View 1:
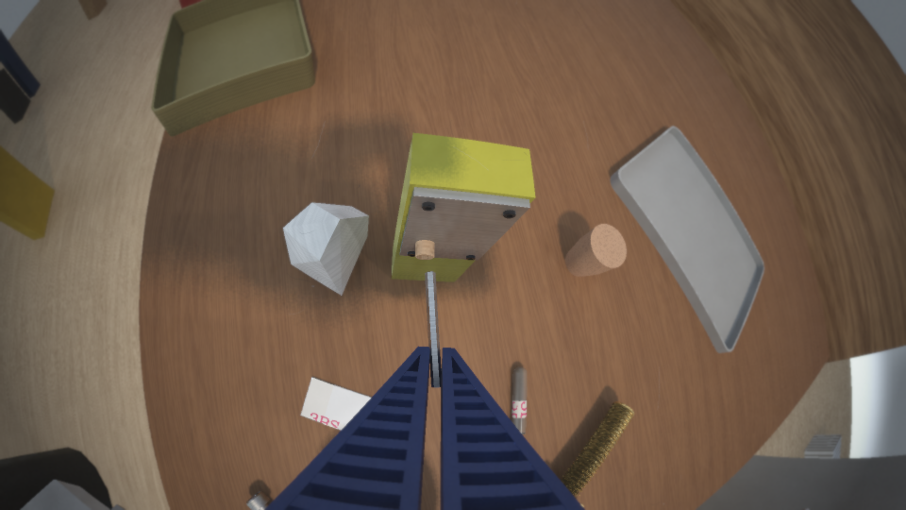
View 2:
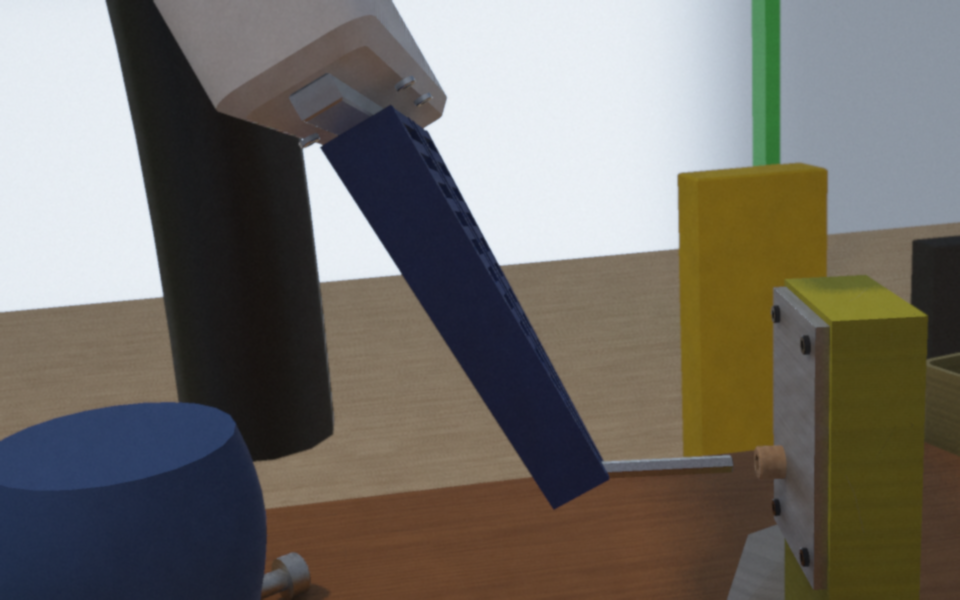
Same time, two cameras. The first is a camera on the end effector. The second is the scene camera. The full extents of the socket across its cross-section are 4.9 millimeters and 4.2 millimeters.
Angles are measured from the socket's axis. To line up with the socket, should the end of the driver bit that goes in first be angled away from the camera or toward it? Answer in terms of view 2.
toward
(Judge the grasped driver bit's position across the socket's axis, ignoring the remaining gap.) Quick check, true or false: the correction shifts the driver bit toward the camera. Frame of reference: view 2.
False
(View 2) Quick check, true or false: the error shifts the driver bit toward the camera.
True
